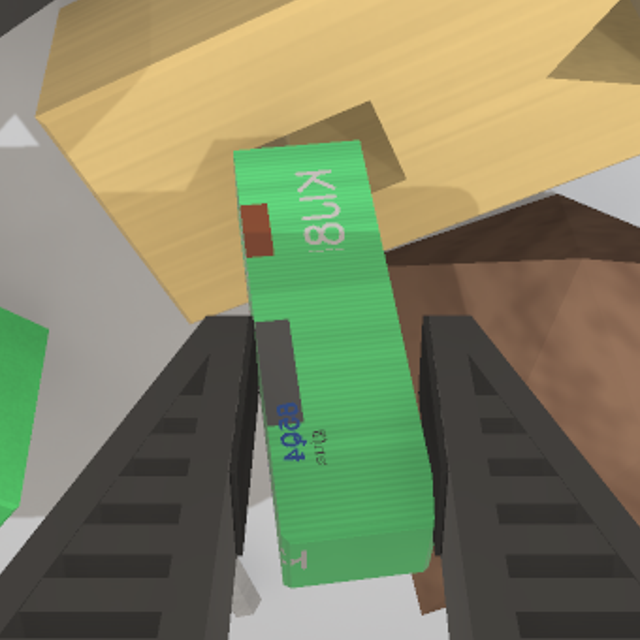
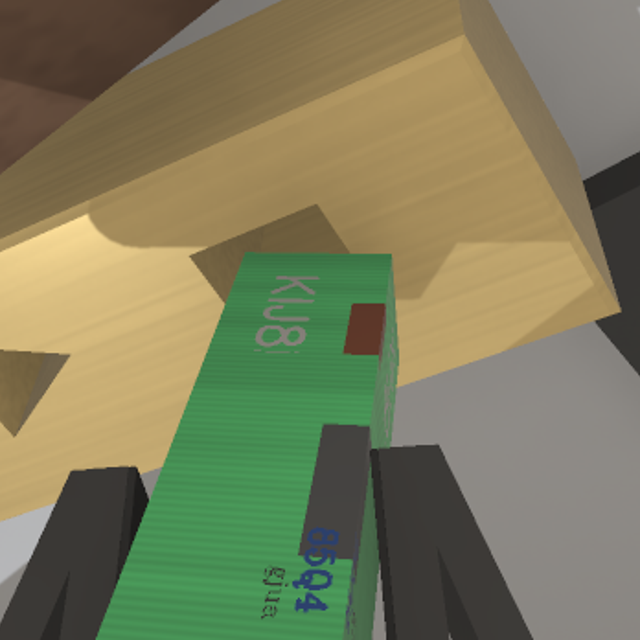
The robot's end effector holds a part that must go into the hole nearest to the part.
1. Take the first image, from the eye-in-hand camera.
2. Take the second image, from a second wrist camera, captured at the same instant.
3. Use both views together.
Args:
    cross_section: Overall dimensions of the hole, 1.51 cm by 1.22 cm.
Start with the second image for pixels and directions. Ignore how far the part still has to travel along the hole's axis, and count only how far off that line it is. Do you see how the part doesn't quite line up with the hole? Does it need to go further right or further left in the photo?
It needs to go further left.
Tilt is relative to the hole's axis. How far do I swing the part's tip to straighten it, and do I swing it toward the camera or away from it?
10°, toward the camera
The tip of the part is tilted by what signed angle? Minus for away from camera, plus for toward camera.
-10°
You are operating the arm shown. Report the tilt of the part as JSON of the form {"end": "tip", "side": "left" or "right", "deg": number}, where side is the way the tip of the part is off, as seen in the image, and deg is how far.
{"end": "tip", "side": "right", "deg": 6}
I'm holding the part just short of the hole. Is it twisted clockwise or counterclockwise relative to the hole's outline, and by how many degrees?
Clockwise, 23 degrees.
